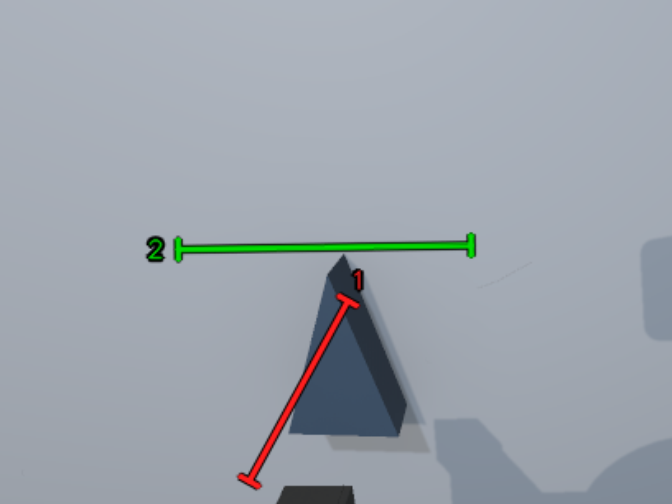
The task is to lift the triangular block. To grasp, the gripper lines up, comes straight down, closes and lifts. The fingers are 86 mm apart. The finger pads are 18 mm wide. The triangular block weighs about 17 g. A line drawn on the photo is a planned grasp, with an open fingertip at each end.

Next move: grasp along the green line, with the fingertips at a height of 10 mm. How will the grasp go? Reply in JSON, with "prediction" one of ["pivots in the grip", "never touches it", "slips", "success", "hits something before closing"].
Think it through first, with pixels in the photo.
Open fingertips: [178, 249] and [471, 245]
Way in: clear.
The fingers overlap it by 8 mm from their tips.
Width at the pads: 1 mm
Once gripped, the pads press on it about 20° from head-on.
Weight: about 17 g
Center of mass: [346, 371], 36 mm horizontally from the middle of where it's gripped
The pads can hold that.
Answer: {"prediction": "success"}
